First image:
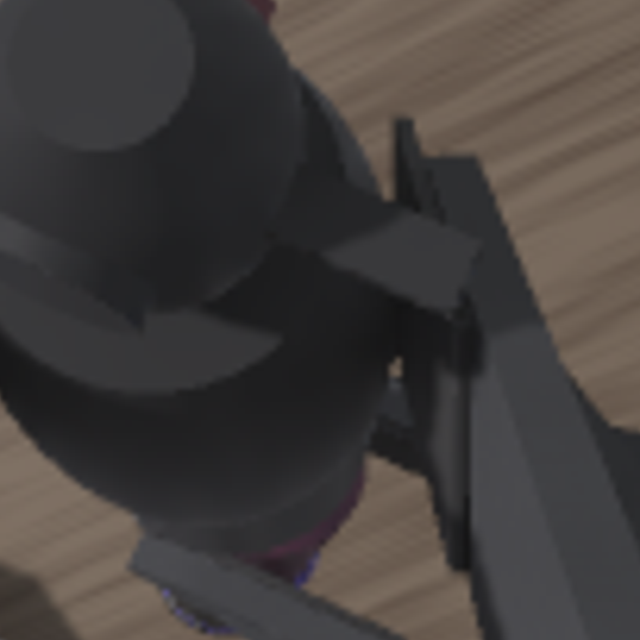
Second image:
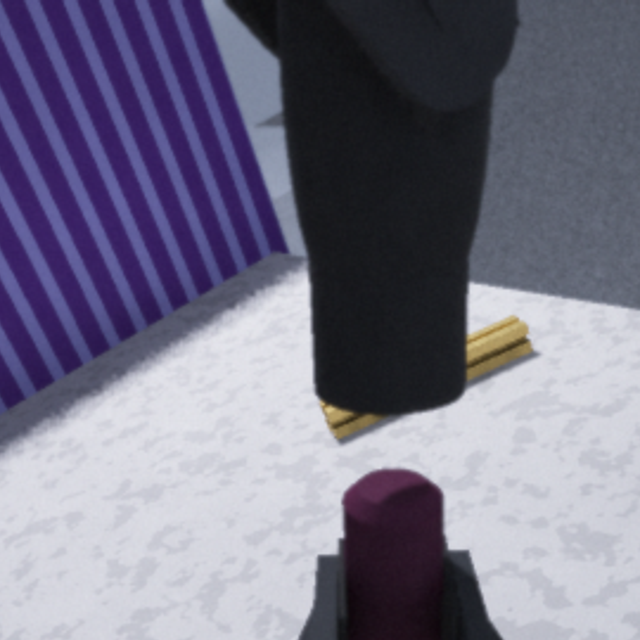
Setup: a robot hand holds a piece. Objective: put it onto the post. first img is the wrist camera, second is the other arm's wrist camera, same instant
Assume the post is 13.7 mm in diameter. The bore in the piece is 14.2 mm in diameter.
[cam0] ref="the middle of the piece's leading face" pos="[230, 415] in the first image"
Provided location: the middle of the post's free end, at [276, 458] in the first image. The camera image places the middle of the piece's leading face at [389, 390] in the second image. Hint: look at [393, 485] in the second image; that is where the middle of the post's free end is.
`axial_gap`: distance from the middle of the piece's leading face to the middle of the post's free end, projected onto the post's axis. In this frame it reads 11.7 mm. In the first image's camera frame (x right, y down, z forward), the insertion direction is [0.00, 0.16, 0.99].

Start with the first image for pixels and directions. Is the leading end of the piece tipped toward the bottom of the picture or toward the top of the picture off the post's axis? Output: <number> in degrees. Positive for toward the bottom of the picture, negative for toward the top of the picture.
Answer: +3
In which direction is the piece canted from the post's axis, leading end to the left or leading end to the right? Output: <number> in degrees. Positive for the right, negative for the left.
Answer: +6
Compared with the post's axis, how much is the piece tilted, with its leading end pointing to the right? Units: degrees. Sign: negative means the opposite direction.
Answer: +6
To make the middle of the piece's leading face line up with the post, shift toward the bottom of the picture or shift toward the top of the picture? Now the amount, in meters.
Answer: 0.002 m down
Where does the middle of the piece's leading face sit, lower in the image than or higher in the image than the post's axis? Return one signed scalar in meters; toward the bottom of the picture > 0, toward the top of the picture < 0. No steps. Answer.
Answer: -0.002
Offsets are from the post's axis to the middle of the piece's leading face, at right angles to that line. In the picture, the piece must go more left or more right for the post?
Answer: More right
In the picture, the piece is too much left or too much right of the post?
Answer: Too much left
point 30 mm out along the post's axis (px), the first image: [302, 405]
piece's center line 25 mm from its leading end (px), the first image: [203, 341]
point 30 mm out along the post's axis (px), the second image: [390, 258]
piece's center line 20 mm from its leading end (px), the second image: [388, 227]
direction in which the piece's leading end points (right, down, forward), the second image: [0.02, 0.87, 0.48]
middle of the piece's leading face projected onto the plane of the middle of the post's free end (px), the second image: [390, 470]
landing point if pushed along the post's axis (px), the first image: [225, 435]
